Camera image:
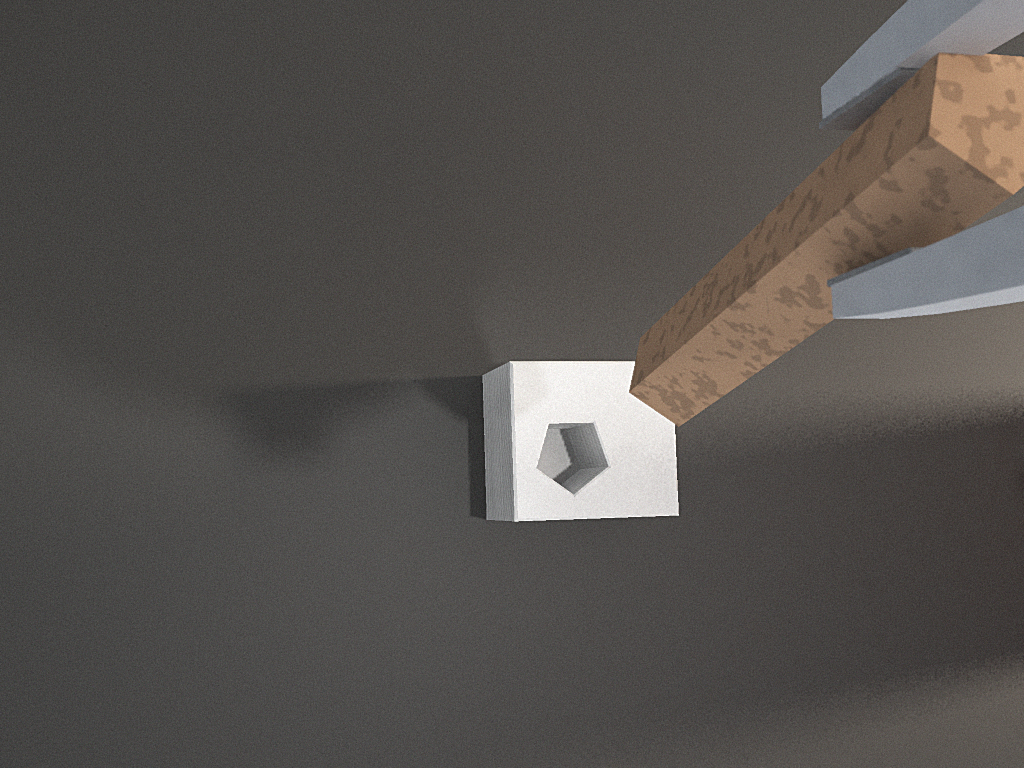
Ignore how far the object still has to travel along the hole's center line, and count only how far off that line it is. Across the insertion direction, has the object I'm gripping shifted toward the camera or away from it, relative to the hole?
It has shifted toward the camera.

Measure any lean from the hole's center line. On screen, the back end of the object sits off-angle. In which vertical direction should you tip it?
Down

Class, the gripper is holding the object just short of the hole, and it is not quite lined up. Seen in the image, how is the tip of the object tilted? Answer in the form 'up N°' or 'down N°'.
down 11°

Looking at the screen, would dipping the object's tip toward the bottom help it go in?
No

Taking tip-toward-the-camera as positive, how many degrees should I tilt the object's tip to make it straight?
-3 degrees

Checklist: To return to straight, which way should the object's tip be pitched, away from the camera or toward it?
The tip should be pitched 3° away from the camera.

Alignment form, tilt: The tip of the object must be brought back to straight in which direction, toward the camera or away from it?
The tip must be brought back 3° away from the camera.

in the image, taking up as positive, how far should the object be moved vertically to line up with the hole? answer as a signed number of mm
-13 mm

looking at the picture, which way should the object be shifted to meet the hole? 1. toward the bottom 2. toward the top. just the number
1

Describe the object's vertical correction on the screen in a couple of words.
Move it down
